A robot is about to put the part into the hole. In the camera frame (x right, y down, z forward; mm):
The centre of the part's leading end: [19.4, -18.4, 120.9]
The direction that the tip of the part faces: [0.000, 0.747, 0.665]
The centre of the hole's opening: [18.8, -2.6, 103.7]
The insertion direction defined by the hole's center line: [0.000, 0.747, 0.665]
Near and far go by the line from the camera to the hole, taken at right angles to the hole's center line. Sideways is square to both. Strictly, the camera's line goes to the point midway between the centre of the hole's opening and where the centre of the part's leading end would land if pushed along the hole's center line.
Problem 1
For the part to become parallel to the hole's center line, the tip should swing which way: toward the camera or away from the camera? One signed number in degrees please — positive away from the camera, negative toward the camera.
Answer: 0
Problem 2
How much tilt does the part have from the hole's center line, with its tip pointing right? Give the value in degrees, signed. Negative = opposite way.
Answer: 0
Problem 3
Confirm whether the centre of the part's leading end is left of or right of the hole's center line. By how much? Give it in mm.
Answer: left, 4.3 mm
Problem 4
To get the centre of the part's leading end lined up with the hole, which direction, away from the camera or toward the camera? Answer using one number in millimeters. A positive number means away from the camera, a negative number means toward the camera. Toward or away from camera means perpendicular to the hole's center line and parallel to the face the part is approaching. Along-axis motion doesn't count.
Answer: -22.9
